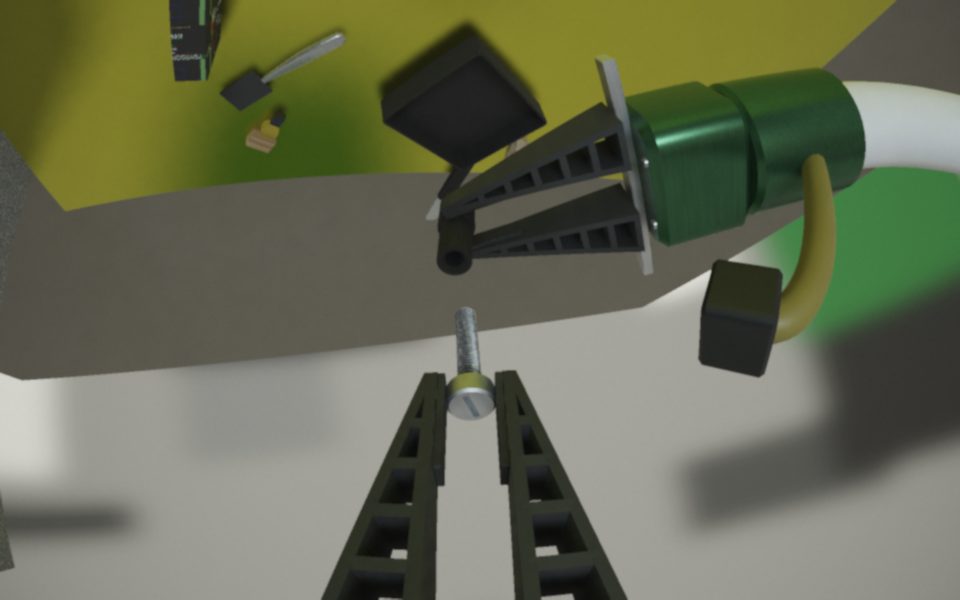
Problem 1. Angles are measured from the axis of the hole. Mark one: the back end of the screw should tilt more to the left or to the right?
left
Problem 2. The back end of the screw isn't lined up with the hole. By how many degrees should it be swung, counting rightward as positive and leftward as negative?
-2°
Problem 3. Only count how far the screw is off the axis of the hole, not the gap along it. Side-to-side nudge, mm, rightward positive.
-5.4 mm
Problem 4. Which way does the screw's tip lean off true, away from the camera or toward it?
Away
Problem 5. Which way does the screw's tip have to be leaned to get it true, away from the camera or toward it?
Toward
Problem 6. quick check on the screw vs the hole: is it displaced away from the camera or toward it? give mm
toward the camera, 4.6 mm
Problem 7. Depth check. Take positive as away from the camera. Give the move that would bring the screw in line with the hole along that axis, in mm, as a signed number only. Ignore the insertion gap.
+4.6
